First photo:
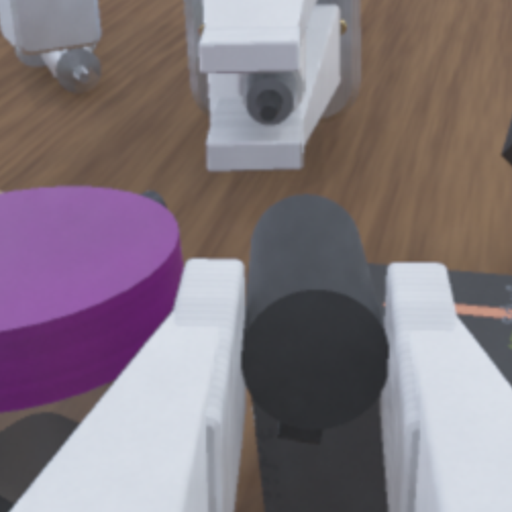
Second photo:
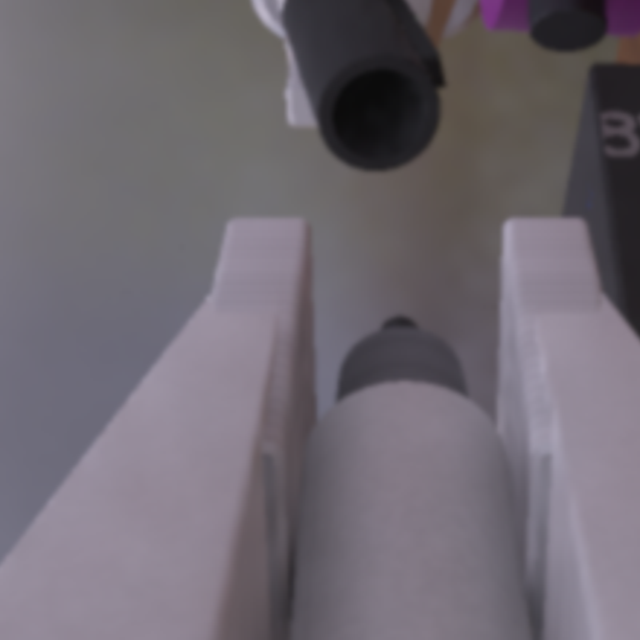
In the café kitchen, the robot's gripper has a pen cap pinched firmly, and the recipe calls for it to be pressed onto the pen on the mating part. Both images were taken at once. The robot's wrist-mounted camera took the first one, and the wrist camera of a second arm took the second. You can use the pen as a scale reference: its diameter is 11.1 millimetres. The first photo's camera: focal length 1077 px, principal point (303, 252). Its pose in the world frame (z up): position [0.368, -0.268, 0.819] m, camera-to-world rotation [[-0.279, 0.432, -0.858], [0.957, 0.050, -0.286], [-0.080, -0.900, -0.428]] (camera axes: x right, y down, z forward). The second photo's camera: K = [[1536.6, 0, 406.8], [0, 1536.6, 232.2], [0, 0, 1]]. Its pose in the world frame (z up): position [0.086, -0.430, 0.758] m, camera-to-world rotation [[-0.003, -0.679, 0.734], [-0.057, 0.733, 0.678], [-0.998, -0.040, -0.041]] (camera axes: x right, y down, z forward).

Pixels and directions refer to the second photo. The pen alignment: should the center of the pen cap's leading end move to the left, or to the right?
Right

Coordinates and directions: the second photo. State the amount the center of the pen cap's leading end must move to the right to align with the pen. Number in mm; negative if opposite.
1.4
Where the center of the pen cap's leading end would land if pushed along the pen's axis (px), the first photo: (306, 106)
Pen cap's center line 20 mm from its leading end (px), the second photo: (356, 63)
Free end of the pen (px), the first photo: (268, 113)
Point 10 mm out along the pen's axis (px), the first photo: (266, 129)
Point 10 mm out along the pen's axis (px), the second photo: (397, 276)
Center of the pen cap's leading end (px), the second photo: (379, 114)
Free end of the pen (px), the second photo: (399, 333)
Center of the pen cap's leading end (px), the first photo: (305, 247)

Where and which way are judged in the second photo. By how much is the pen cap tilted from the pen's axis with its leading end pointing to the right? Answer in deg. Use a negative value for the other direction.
9

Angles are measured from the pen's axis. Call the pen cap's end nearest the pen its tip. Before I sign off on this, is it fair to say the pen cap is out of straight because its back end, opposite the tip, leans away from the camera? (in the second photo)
Yes
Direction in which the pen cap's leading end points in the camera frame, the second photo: [0.18, 0.42, -0.89]
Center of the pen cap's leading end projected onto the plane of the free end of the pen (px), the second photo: (385, 409)
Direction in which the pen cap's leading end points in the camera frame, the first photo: [-0.02, -0.28, 0.96]

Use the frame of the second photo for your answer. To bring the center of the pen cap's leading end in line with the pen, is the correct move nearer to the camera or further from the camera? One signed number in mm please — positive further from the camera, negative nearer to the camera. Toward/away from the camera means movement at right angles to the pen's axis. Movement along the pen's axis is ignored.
-7.5

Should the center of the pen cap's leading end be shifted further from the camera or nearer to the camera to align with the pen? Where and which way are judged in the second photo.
Nearer
